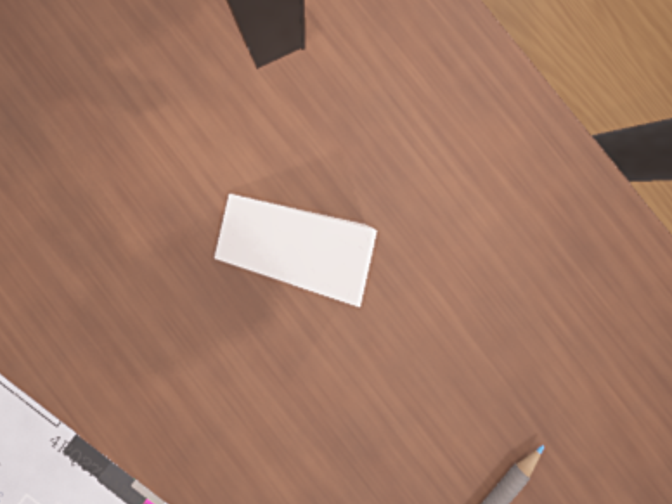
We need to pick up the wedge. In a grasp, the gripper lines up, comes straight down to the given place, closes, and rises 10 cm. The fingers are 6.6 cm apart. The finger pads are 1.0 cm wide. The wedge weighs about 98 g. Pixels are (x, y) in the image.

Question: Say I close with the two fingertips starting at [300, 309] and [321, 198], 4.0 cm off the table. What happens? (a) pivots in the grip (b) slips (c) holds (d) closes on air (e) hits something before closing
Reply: d
